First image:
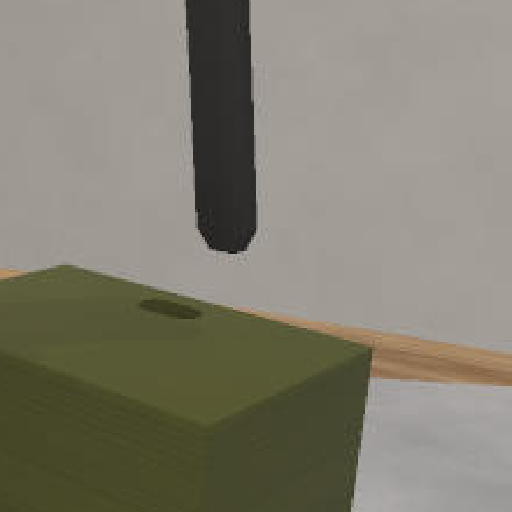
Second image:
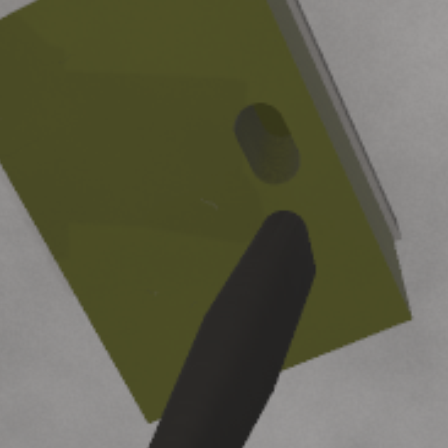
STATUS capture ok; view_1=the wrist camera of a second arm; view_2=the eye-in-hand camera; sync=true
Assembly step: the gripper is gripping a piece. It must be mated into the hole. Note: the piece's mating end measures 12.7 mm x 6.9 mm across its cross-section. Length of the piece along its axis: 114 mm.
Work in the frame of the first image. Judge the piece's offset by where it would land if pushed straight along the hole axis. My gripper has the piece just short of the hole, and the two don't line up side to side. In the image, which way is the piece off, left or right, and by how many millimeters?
Right, 9.9 mm

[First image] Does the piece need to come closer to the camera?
No.

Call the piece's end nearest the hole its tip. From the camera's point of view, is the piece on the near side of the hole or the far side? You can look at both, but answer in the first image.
The near side.

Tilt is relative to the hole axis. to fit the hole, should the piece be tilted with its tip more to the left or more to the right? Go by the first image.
left

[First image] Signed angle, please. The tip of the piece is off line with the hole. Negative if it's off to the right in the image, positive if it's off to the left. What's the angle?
-7°

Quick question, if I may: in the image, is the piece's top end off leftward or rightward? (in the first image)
It is off 7° leftward.
